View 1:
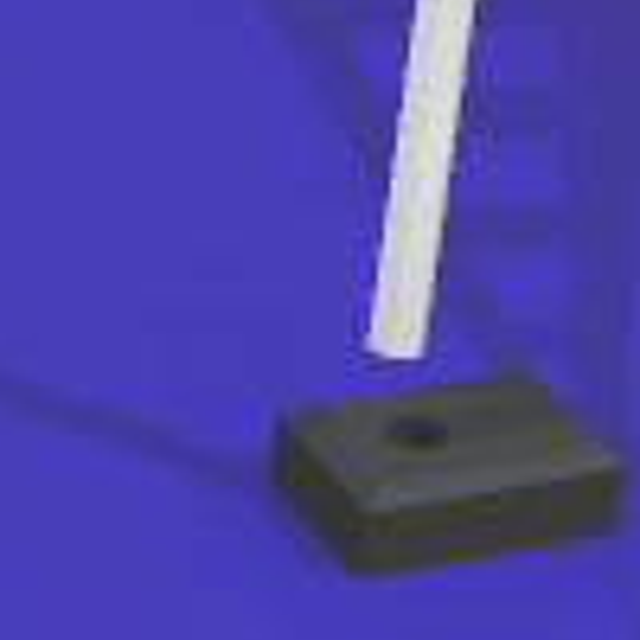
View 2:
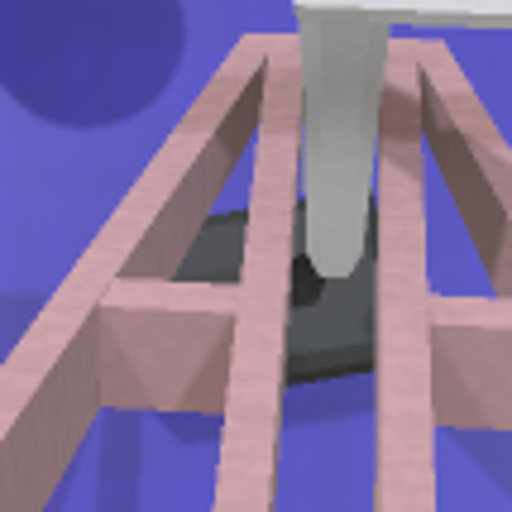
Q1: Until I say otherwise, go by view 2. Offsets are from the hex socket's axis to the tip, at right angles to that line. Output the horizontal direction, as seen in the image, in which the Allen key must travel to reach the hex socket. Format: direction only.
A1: left

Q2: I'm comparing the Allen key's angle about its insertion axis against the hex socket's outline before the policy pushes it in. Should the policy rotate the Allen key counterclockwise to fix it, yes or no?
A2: Yes.

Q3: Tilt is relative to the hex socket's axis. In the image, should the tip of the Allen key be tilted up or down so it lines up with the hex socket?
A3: down

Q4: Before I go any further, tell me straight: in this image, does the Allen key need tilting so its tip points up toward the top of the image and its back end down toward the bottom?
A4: No

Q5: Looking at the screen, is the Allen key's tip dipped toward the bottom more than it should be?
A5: No
